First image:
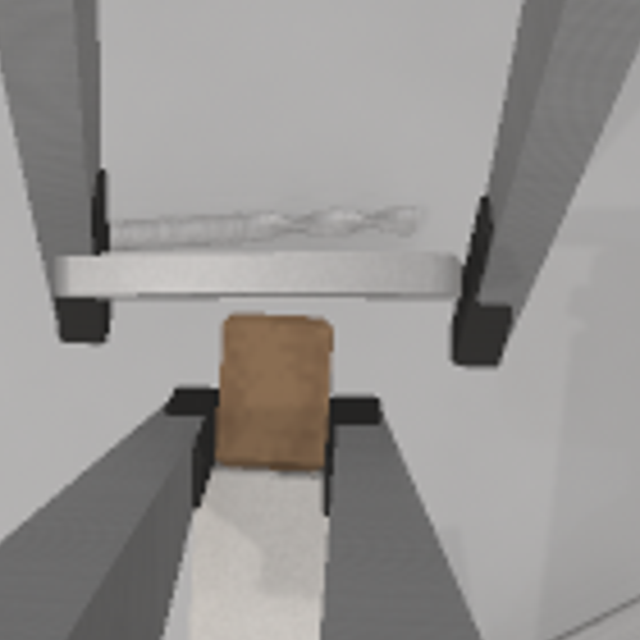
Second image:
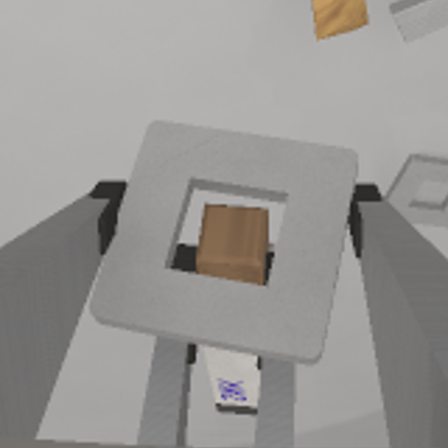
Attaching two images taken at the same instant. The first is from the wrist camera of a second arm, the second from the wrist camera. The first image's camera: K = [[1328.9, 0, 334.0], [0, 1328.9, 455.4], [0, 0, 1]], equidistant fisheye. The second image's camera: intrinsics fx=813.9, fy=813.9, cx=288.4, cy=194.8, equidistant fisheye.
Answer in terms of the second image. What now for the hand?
Swing the gripped collar's back end 3° to the right and 2° away from the viewer, pivoting on its leading end. Turn it 7° anticlockwise, as seen from its back end. Move the gripped collar 3.2 mm away from the viewer. Then slide it straight on.
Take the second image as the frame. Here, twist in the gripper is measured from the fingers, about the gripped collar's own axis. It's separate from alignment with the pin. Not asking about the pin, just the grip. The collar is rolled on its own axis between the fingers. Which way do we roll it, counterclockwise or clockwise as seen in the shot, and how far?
Counterclockwise, 11°
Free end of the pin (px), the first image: (280,316)
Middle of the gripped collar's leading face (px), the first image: (280,297)
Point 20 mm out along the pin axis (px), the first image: (289,163)
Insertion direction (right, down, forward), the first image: [-0.06, 1.00, 0.06]
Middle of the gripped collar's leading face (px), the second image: (229,240)
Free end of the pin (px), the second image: (232,231)
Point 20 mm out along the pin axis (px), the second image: (227,179)
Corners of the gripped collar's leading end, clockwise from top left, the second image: (154,131), (359,161), (319,367), (92,323)
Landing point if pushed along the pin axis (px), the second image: (230,245)
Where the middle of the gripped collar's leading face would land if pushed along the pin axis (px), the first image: (278,315)
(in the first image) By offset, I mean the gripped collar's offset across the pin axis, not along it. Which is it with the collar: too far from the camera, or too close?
Too close to the camera, 3.3 mm.
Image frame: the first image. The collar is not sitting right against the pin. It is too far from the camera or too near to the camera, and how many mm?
Too near to the camera, by 3.3 mm.
